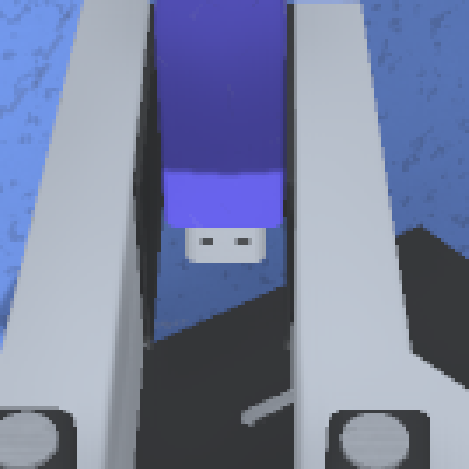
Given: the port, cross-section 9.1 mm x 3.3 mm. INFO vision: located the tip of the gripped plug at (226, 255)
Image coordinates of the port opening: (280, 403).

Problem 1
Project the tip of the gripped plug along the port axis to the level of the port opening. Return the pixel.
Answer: (264, 390)
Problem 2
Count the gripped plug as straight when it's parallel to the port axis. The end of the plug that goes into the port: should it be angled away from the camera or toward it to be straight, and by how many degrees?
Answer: Toward the camera, 18°
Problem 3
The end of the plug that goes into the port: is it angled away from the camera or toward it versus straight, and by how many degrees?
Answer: Away from the camera, 18°
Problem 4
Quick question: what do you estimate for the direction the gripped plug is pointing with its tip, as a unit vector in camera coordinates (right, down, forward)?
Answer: [-0.01, 0.75, 0.66]
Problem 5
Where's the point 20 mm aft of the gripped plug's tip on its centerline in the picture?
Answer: (223, 106)
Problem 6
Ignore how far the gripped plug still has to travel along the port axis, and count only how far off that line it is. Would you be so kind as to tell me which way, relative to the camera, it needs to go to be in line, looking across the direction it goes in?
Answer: Toward the camera
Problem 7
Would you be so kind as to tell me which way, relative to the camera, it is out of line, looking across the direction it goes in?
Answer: Away from the camera
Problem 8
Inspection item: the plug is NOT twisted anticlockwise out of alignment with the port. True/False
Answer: True
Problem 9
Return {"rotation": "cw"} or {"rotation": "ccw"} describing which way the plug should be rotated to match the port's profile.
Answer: {"rotation": "ccw"}
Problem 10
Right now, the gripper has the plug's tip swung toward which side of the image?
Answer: Left
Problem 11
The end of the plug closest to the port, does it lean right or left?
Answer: It leans left.
